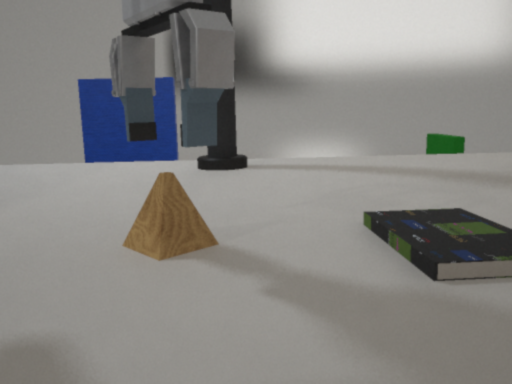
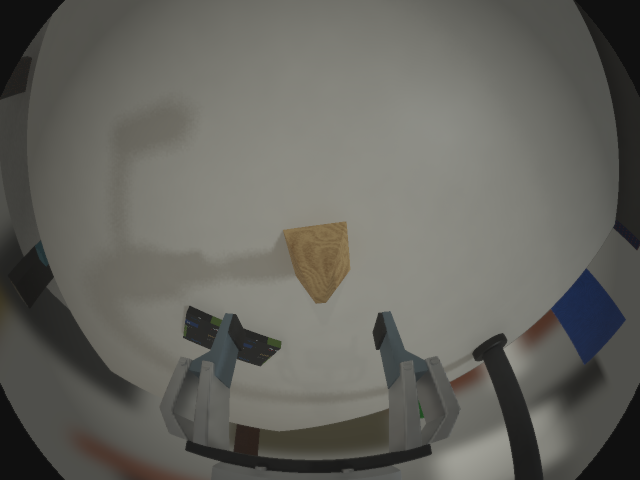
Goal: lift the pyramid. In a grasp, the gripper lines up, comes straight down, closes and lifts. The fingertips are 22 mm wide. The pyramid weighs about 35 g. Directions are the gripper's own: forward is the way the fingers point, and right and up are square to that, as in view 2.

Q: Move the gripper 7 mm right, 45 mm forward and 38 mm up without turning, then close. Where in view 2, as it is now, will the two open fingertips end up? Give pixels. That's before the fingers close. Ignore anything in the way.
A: (253, 234) and (378, 231)

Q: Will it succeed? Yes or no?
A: No

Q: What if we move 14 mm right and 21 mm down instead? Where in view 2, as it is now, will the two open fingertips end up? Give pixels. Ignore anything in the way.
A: (268, 342) and (388, 337)

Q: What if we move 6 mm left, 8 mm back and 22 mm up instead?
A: (217, 311) and (373, 311)

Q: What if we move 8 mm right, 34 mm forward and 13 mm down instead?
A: (265, 298) and (374, 295)

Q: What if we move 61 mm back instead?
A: (221, 417) and (394, 419)

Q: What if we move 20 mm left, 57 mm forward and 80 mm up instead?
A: (210, 172) and (337, 163)

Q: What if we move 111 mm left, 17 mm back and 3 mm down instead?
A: (118, 324) and (197, 344)

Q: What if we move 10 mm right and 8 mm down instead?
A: (259, 332) and (387, 328)
